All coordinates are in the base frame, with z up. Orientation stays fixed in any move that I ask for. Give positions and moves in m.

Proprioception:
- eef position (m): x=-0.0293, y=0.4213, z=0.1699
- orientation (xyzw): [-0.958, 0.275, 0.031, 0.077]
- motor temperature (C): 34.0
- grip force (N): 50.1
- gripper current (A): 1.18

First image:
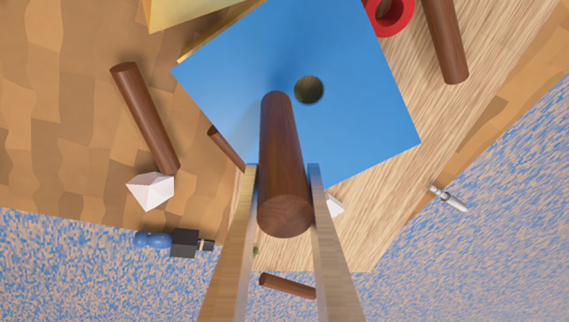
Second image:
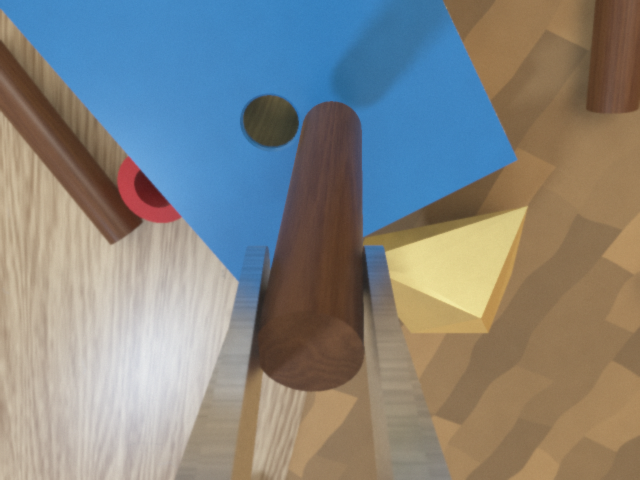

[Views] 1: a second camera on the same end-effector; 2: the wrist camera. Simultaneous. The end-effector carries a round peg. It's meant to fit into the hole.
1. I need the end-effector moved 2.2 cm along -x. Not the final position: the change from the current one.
x=-0.0220, y=0.0000, z=0.0000
